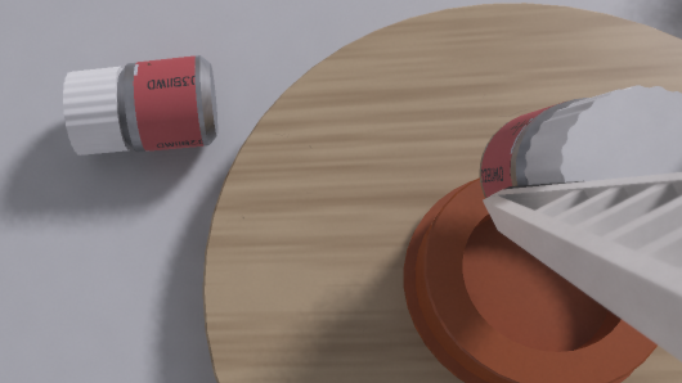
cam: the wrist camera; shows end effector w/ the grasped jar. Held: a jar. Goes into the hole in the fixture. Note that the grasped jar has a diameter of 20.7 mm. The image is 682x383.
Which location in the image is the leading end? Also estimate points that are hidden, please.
(537,172)
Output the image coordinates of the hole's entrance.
(544,272)
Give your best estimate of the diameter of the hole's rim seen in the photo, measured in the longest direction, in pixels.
173 px
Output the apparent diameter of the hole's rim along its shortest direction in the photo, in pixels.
147 px
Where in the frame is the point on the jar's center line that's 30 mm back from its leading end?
(630,164)
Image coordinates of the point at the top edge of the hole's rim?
(531,199)
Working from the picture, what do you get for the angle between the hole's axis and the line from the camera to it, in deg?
23.2 degrees
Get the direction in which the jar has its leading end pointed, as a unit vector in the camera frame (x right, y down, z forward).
[0.12, -0.01, 0.99]
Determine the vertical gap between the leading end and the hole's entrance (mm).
10.6 mm
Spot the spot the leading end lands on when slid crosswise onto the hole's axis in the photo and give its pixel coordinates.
(567,258)
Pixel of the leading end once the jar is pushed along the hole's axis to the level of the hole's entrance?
(518,193)
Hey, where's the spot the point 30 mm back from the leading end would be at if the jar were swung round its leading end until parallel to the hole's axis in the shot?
(615,90)
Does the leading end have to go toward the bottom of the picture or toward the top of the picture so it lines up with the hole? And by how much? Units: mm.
down, 15.4 mm
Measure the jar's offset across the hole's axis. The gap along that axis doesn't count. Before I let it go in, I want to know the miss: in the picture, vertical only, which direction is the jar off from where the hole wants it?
Up
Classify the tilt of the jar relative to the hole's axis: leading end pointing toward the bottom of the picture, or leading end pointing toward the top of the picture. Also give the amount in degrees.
up, 19.3 degrees
